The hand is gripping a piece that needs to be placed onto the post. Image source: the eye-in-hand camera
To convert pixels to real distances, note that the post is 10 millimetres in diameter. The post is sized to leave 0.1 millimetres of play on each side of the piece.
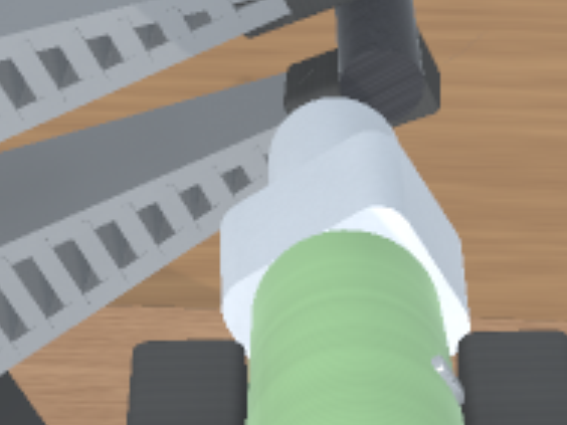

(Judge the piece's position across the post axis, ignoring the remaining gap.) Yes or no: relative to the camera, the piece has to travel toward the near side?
Yes
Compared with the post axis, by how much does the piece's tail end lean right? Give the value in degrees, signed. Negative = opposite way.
+1
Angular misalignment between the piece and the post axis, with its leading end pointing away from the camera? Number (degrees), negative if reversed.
+14
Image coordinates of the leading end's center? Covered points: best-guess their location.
(334,159)
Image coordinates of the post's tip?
(382,86)
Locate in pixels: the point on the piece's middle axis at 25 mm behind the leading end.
(340,245)
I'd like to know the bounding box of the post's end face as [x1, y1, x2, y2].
[339, 49, 424, 122]
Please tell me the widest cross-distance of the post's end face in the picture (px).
85
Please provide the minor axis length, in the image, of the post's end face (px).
72
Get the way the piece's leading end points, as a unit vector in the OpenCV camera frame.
[0.00, -0.21, 0.98]
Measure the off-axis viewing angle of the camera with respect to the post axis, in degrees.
32
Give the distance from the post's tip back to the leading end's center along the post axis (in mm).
4.0
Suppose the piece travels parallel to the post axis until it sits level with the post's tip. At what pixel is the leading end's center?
(333,140)
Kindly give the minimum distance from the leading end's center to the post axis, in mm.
9.4
